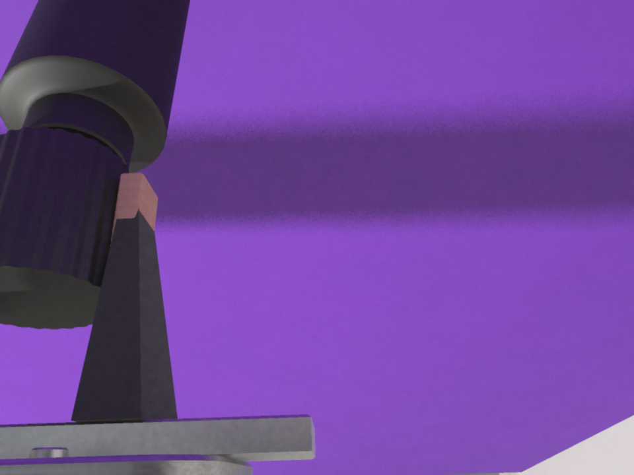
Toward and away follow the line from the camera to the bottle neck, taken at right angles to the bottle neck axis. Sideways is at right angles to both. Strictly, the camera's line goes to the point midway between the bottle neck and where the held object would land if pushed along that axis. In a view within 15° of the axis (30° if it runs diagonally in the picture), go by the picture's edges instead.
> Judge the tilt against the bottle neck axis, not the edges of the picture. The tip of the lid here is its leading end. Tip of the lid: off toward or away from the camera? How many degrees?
Toward, 4°
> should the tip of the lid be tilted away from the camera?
yes
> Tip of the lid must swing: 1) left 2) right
2
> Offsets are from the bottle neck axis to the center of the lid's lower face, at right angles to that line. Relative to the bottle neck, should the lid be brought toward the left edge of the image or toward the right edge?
It should be brought toward the right edge.
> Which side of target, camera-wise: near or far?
Far.
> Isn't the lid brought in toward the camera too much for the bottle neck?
No
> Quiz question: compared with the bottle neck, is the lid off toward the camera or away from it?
Away from it
